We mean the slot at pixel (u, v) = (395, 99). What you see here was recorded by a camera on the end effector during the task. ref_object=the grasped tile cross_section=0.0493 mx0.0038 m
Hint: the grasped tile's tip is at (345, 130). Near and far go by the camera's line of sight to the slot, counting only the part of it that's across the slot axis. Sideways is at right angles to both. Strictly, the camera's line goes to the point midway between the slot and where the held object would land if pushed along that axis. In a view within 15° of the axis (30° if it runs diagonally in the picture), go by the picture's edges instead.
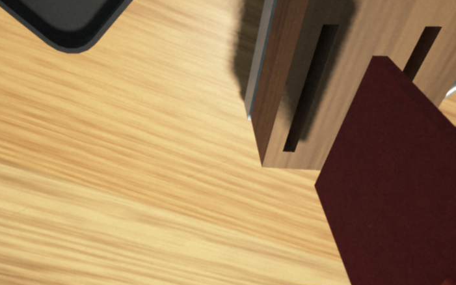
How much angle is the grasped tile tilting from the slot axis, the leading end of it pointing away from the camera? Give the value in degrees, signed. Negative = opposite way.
0

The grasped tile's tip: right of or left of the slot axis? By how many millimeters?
left, 16.3 mm

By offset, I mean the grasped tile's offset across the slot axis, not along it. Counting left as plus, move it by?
-16.3 mm

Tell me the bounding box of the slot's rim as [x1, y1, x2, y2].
[359, 26, 442, 156]

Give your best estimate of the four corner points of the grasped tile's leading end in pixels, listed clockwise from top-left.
(372, 55), (387, 55), (324, 185), (313, 185)

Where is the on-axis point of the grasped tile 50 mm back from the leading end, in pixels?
(424, 272)

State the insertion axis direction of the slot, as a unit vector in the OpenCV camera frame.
[0.10, -0.66, 0.75]

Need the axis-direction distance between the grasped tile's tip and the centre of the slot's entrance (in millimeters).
17.3 mm

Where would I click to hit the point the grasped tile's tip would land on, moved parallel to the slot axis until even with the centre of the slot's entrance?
(328, 100)
